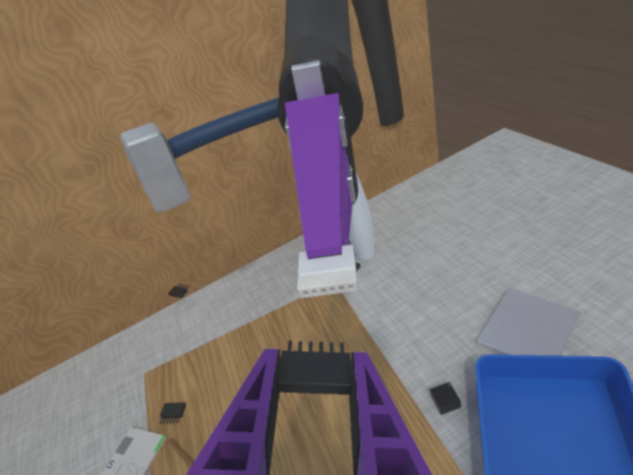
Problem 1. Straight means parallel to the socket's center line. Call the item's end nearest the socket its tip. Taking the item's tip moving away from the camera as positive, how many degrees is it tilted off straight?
8°
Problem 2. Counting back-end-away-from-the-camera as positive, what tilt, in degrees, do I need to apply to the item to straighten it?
8 degrees
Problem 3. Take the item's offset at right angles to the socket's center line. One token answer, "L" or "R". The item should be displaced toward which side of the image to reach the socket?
R
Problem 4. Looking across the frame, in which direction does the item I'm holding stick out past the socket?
To the left.
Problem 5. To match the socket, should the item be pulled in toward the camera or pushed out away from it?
Pulled in
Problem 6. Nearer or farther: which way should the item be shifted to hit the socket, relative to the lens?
Nearer
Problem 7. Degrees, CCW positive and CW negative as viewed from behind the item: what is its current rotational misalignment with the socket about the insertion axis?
-12°
